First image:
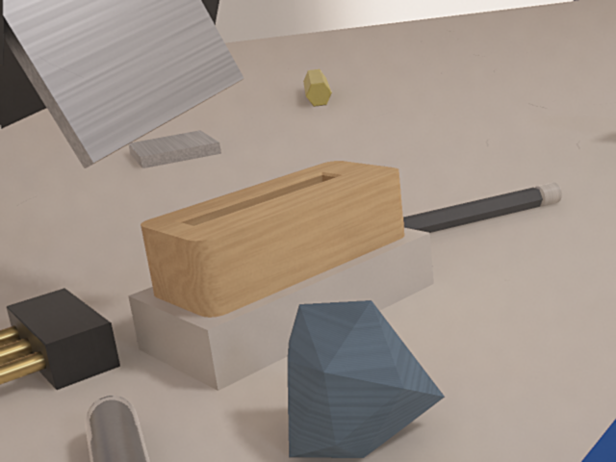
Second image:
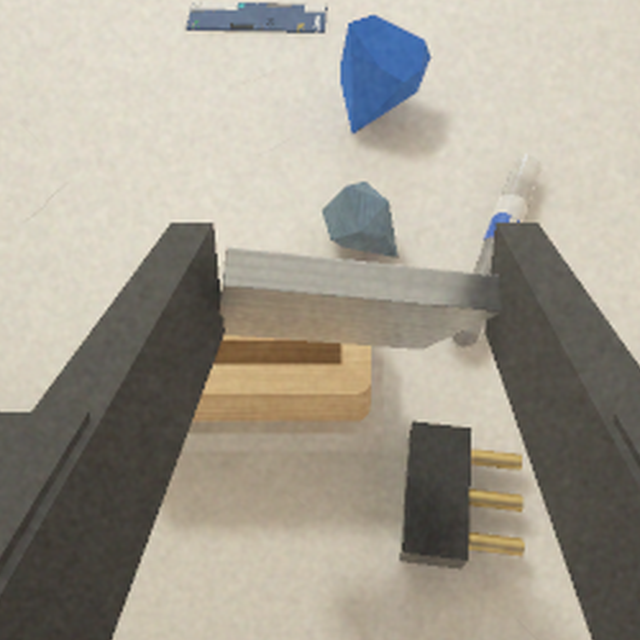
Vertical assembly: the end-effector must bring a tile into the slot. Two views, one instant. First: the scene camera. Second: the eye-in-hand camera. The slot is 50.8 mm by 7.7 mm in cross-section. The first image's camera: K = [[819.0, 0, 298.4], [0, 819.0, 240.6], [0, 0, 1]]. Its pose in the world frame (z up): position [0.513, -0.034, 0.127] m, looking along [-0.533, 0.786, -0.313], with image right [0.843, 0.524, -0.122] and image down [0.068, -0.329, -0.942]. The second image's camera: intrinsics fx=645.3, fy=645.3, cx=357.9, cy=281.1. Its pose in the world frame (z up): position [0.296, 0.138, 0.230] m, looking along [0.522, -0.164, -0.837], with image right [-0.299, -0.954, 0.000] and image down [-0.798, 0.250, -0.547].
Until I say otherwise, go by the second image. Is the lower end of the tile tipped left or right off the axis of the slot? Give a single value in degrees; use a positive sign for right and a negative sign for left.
-9

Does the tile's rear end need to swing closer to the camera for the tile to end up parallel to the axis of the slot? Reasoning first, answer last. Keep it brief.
Lower end at (323, 328)
30 mm back along its center line: (350, 300)
If it were straight, that would be at (316, 256)
The difference has a component of 44.2 px closer to the camera
At about 4.22 px/mm, that's 44.2 / 4.22 = 10.5 mm
Its rear end leans asin(10.5 / 30) = 20° that way, so its lower end points farther from the camera
So: no

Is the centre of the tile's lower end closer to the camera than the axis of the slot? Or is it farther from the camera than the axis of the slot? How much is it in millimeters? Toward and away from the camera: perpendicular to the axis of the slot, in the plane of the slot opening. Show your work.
The second image: lower end at (323, 328), slot at (250, 351)
The first image: lower end at (168, 121), slot at (263, 196)
Let g be the gap along the axis, d the offset away from the second image's camera, and s the offset to the right in the second image
s ≈ 19.3 mm
In the second image it looks -0.1 mm out along the axis: 0.48 g + 0.87 d - 0.1 s = -0.1
In the first image it looks 22.3 mm out along the axis: 0.97 g - 0.16 d - 0.2 s = 22.3
Solving: g = 25.0 mm, d = -11.7 mm
So: closer, 11.7 mm

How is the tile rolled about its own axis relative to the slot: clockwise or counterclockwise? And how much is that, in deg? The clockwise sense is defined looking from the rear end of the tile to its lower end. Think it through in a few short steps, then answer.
Across its lower end, its midline runs from (217, 320) to (422, 336)
Matched to the slot, that would run from (217, 320) to (422, 336)
So it's rolled about 0°
So: 0 deg
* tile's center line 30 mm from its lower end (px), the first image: (106, 15)
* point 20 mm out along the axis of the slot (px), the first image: (253, 125)
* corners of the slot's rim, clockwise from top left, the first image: (178, 220), (321, 172), (339, 175), (194, 224)
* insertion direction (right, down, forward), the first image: [0.12, 0.94, 0.31]
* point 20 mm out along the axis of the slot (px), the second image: (239, 314)
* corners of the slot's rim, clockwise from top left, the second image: (162, 338), (342, 338), (342, 363), (157, 363)
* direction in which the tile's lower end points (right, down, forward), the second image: [-0.23, 0.25, 0.94]
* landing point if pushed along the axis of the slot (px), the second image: (327, 373)
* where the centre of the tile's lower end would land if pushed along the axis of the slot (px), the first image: (184, 214)
